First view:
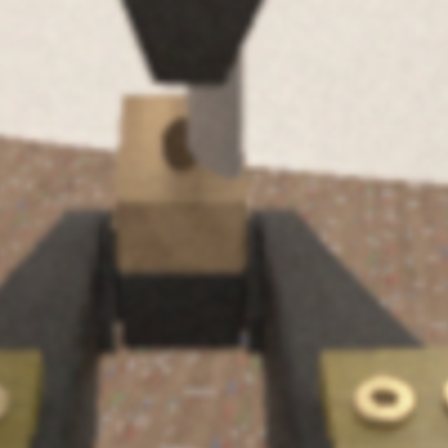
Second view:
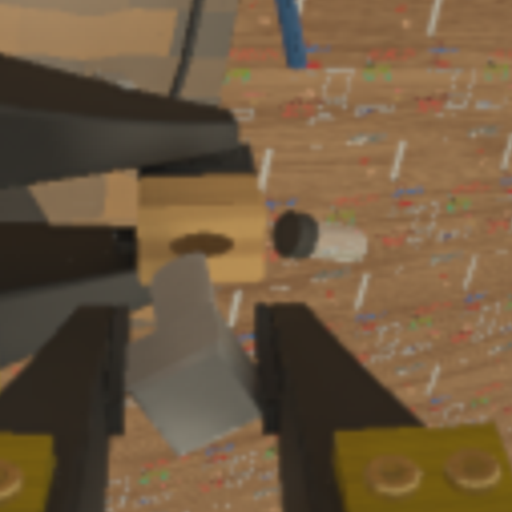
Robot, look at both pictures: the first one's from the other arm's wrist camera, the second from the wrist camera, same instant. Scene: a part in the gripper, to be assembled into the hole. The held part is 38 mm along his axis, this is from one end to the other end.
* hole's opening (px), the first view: [181, 143]
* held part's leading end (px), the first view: [216, 155]
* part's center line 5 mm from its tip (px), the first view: [215, 119]
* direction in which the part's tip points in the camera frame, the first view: [0.03, 0.91, 0.40]
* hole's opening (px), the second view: [201, 245]
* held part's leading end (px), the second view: [178, 270]
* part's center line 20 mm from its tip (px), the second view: [188, 334]
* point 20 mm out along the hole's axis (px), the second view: [208, 311]
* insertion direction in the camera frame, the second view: [-0.02, -0.35, 0.94]
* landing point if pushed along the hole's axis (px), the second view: [178, 266]
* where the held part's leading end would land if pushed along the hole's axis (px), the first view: [215, 164]
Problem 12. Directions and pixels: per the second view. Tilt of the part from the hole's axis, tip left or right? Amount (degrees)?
left, 3°
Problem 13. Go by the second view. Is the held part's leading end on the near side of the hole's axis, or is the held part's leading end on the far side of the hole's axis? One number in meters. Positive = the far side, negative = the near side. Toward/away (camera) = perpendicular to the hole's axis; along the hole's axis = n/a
+0.004
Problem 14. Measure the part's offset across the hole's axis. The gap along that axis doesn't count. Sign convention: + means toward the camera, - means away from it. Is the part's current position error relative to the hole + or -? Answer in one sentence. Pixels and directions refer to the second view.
The error is -.
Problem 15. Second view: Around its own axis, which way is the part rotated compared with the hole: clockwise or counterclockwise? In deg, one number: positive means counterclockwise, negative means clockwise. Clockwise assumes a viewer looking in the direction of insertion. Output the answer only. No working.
+29
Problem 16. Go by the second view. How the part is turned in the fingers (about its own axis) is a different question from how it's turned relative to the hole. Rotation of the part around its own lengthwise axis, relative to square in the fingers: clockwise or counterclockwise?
counterclockwise
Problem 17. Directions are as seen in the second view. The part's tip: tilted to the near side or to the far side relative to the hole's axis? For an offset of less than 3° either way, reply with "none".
none
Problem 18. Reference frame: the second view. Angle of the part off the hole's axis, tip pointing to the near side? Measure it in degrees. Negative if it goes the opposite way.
-2
